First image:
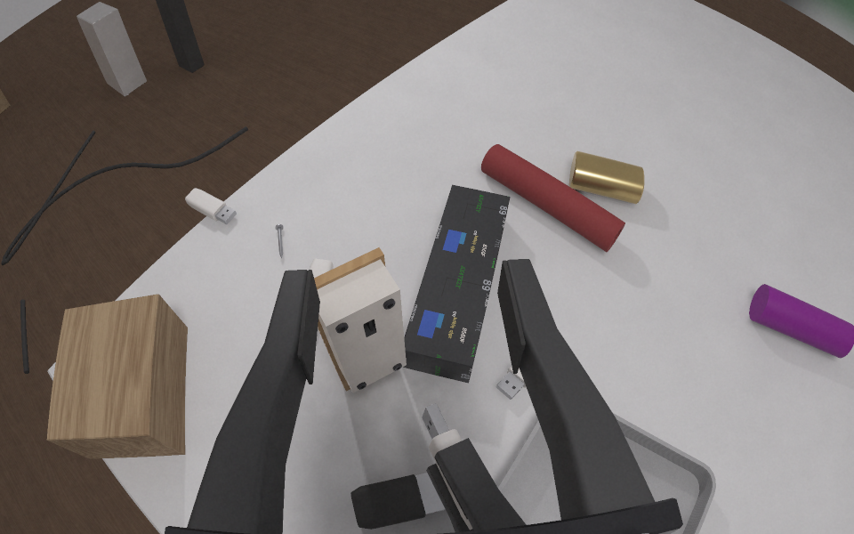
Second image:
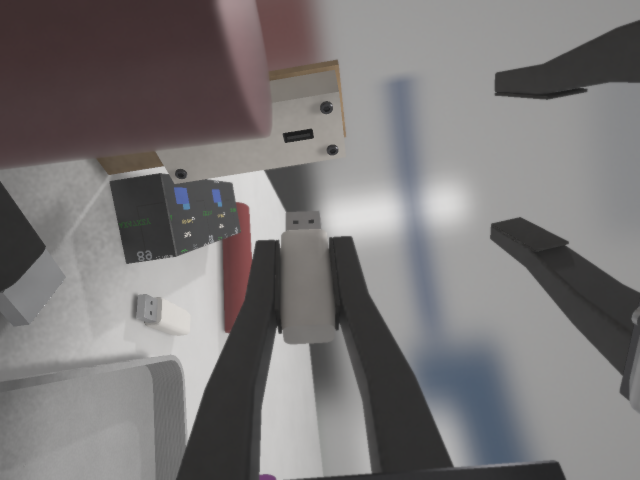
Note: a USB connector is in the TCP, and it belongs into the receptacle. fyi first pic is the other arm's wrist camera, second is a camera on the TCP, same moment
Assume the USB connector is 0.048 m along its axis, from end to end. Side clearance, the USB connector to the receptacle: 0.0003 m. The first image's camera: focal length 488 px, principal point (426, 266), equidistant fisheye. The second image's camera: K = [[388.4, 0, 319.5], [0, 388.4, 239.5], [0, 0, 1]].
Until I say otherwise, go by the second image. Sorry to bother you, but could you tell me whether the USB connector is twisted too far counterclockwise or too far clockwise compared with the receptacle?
Clockwise
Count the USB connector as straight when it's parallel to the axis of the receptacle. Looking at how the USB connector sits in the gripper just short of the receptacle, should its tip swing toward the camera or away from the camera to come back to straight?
Its tip should swing 7° toward the camera.
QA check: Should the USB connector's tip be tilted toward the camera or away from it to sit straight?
The tip should be tilted 7° toward the camera.
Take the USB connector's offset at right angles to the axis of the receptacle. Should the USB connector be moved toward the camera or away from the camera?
toward the camera
